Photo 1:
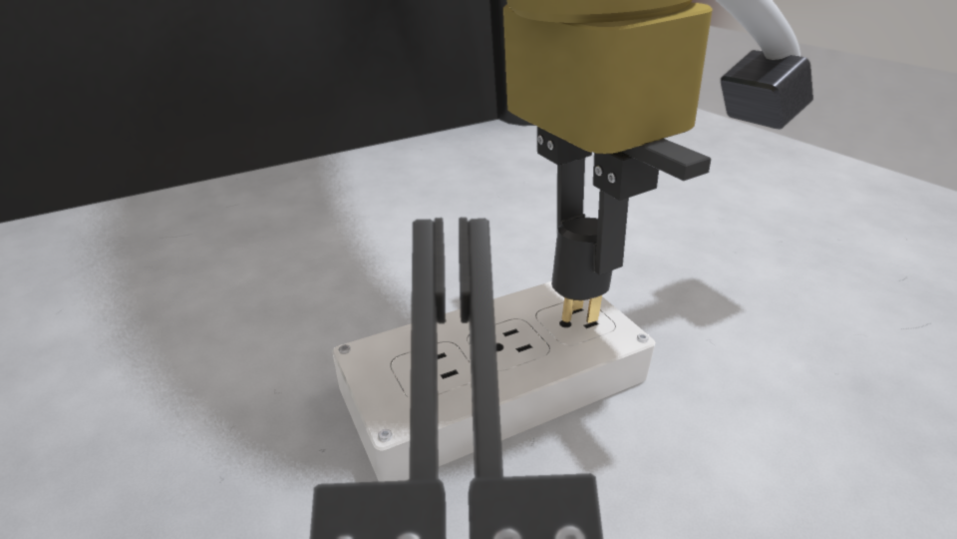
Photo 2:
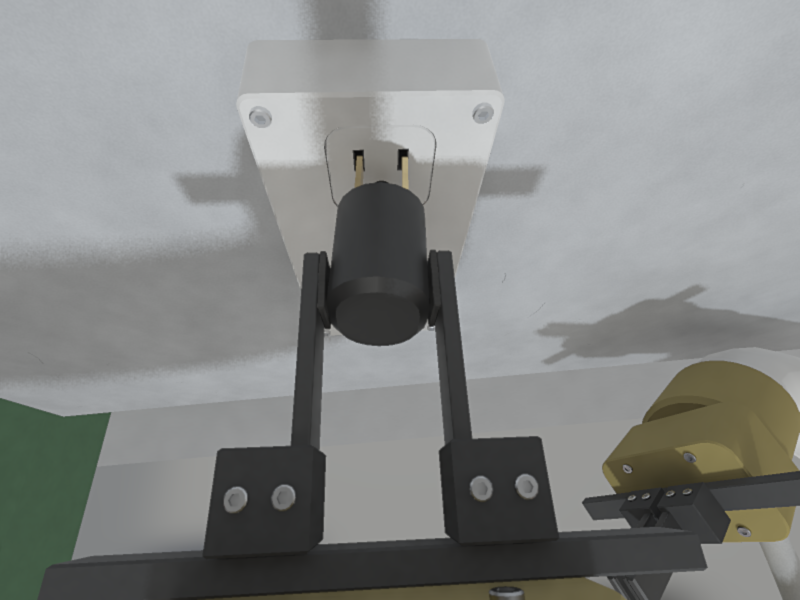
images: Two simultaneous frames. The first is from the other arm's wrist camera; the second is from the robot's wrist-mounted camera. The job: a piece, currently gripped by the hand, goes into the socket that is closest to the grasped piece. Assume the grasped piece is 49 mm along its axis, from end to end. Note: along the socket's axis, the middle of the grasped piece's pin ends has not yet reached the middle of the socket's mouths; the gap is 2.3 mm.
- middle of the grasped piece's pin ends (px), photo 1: x=576, y=317
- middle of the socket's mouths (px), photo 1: x=575, y=320
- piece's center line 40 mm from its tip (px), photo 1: x=586, y=244
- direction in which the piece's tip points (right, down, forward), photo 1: [-0.04, 0.87, 0.48]
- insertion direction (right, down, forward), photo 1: [-0.01, 0.82, 0.57]
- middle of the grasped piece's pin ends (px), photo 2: x=382, y=179
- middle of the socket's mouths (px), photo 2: x=381, y=173
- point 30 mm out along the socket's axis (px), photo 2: x=386, y=255
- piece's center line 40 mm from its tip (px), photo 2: x=379, y=289
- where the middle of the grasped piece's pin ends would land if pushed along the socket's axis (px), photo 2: x=382, y=173
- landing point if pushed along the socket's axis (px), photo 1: x=575, y=321
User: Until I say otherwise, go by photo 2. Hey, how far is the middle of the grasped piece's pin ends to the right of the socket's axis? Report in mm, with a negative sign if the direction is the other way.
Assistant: 0.4
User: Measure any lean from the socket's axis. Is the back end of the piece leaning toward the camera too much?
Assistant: Yes
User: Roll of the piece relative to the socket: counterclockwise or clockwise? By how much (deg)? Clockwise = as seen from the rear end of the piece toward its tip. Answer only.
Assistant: 0°
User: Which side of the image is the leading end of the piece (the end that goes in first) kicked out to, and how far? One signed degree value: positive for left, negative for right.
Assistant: -4°
